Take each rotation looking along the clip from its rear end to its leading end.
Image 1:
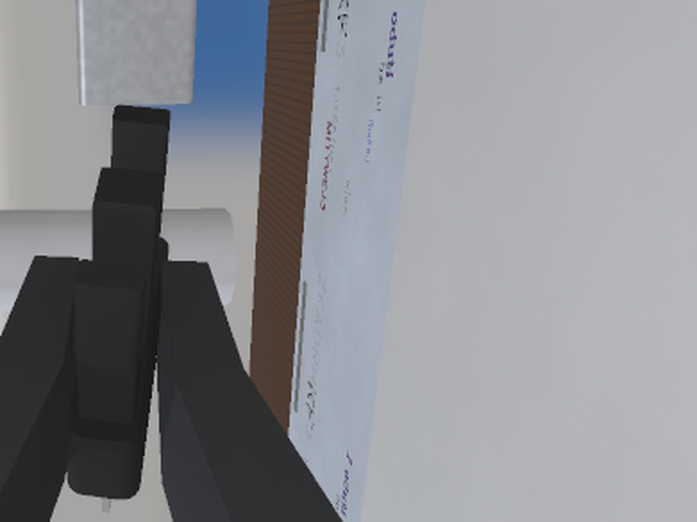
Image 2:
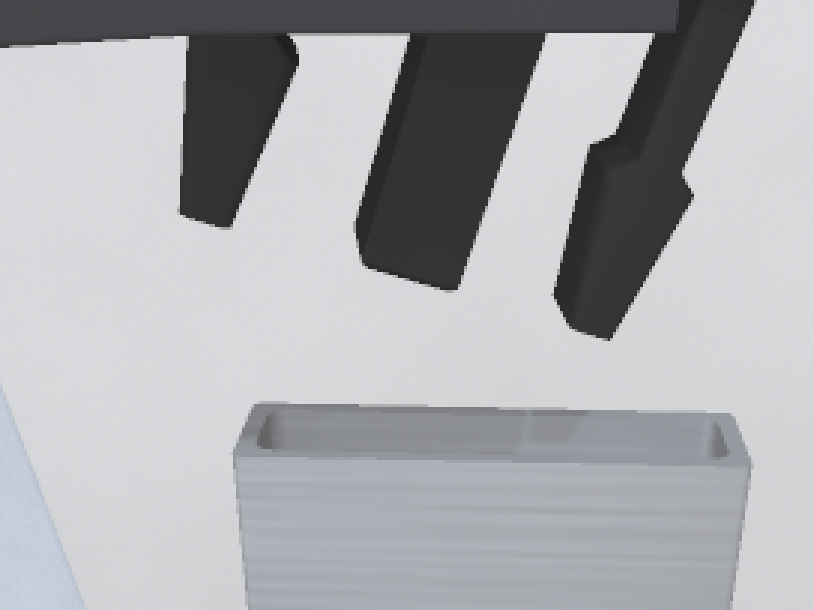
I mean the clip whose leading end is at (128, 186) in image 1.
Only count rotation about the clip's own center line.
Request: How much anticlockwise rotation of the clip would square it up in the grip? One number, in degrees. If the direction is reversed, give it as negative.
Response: -6
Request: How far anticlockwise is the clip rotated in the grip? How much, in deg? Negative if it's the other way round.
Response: 6
